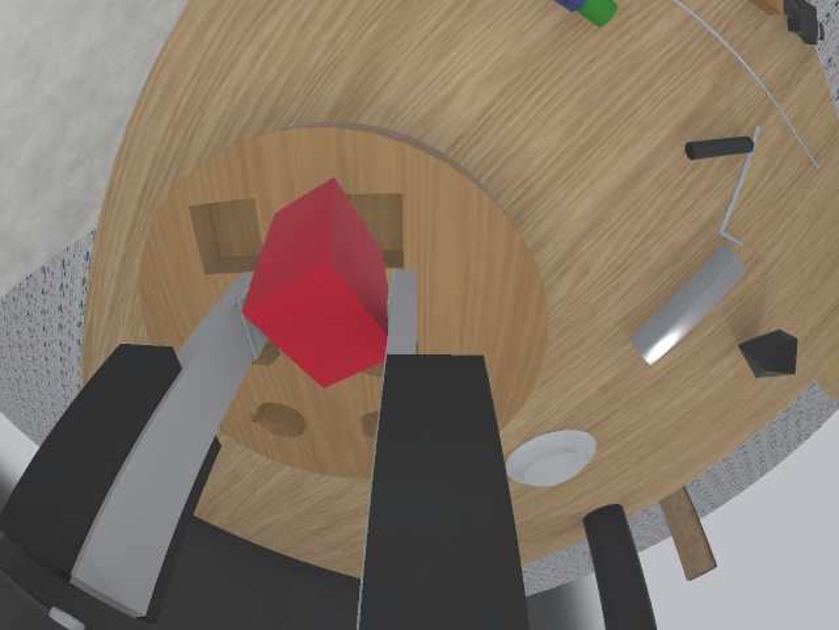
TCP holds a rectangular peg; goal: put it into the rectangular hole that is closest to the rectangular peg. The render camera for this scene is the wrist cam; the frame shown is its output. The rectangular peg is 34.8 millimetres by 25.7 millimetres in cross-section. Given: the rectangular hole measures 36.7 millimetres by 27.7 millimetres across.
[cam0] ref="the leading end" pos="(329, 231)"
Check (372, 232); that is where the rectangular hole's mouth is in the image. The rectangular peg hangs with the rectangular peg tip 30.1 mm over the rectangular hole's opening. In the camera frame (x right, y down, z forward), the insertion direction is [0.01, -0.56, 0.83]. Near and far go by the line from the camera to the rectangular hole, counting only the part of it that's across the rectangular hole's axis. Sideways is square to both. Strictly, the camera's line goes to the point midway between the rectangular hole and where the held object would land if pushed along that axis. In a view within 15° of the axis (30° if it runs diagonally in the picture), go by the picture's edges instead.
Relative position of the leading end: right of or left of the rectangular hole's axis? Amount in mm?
16.5 mm left
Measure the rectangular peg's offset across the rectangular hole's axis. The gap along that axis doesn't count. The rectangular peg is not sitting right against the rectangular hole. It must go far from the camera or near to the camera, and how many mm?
Far from the camera, by 4.8 mm.
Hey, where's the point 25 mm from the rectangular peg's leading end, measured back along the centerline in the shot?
(327, 267)
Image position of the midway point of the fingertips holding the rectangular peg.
(329, 297)
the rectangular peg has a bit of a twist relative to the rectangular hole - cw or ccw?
ccw
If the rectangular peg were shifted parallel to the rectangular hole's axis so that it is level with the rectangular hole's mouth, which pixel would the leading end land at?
(344, 208)
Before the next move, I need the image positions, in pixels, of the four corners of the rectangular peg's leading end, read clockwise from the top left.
(274, 213), (334, 177), (381, 249), (326, 278)
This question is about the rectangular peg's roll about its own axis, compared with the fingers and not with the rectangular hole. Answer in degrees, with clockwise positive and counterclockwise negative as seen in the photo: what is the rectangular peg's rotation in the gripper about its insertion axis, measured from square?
-25.5°
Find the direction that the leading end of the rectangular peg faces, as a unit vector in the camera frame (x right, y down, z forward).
[-0.17, -0.66, 0.73]
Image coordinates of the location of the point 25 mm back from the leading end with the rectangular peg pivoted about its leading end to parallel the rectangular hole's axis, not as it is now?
(311, 259)
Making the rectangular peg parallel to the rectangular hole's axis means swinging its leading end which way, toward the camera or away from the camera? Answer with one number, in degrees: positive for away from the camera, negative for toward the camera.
+1.8
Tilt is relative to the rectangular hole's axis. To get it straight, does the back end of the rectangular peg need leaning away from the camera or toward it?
Toward the camera
